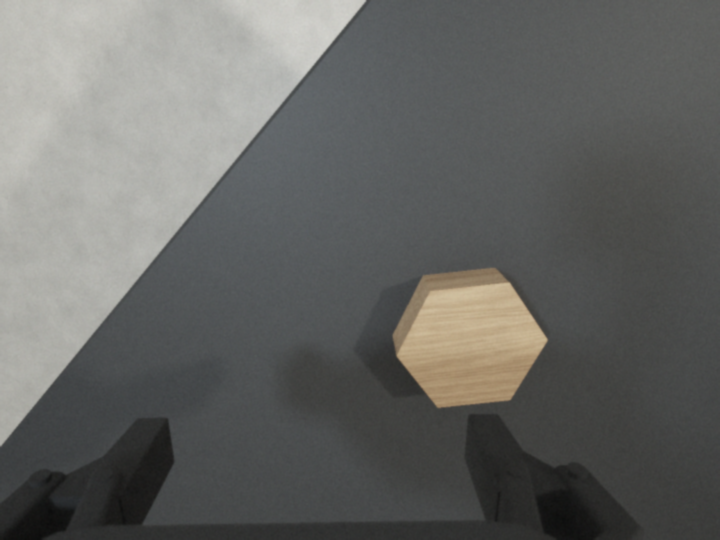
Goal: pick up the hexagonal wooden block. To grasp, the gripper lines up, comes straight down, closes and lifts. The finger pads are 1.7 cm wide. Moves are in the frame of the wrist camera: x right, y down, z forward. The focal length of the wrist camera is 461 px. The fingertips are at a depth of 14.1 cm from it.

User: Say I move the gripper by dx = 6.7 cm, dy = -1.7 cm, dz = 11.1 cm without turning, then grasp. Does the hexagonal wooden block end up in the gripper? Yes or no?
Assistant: Yes

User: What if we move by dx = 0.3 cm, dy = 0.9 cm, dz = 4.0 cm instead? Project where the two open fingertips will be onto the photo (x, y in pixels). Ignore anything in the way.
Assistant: [219, 427] and [449, 424]

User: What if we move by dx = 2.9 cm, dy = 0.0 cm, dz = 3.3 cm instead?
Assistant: [284, 408] and [522, 405]
